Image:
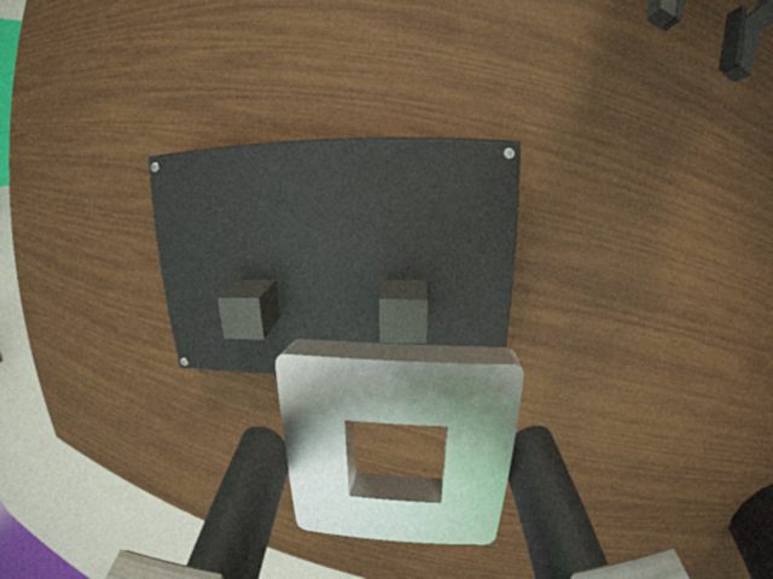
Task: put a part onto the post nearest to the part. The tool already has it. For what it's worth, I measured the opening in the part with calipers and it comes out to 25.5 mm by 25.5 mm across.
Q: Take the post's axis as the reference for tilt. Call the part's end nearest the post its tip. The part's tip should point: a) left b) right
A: a

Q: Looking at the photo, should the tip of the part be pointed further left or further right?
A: It should be pointed further left.

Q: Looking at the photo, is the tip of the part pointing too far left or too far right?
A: It's pointing too far right.

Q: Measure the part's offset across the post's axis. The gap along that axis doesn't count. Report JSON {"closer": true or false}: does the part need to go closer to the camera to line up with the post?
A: {"closer": false}

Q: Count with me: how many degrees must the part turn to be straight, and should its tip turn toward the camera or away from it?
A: 6 degrees, toward the camera.

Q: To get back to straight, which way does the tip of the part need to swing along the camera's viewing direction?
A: Toward the camera

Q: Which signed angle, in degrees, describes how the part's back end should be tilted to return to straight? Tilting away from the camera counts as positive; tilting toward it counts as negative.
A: +6°
